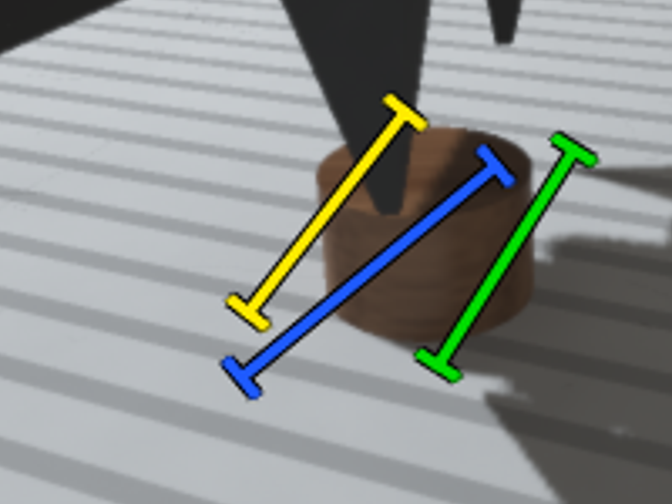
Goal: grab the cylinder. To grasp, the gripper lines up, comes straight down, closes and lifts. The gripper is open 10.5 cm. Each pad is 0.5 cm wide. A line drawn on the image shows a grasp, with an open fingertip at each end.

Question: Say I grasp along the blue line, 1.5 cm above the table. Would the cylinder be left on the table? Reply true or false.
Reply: false
